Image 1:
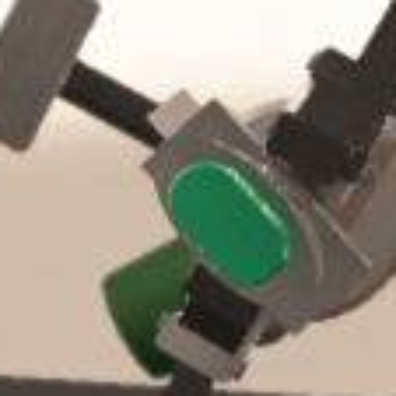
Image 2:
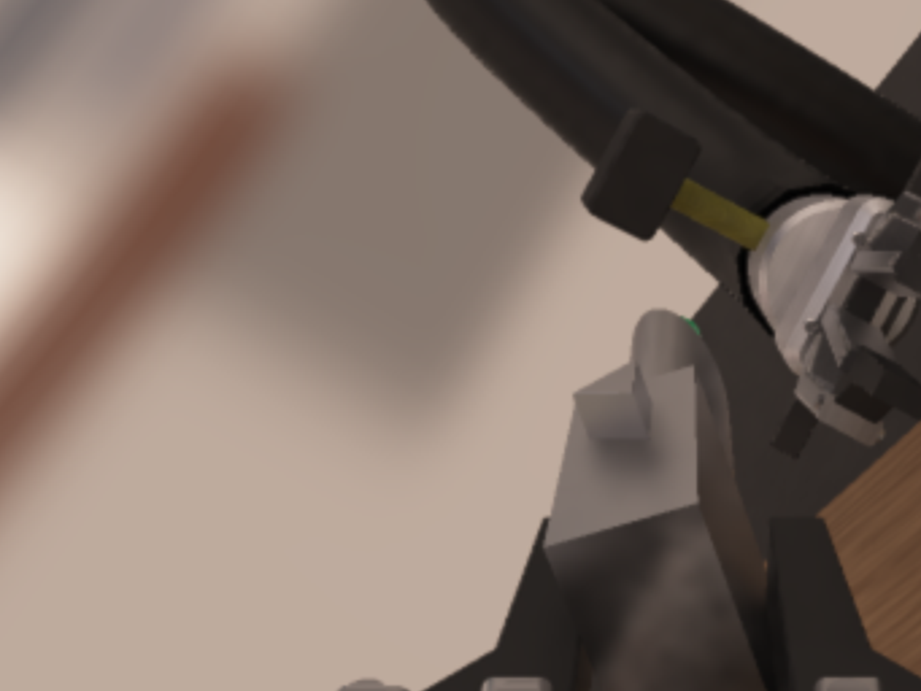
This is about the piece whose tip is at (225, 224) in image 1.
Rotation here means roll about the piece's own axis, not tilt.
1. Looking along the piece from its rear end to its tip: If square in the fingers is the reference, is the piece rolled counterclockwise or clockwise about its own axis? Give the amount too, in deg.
Counterclockwise, 18°
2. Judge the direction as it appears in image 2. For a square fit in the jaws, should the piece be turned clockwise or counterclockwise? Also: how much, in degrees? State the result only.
Clockwise, 18°
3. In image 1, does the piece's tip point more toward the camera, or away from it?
Toward
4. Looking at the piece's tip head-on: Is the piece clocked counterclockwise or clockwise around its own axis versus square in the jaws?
Clockwise
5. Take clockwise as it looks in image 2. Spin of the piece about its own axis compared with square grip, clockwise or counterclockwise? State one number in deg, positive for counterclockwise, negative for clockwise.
+18
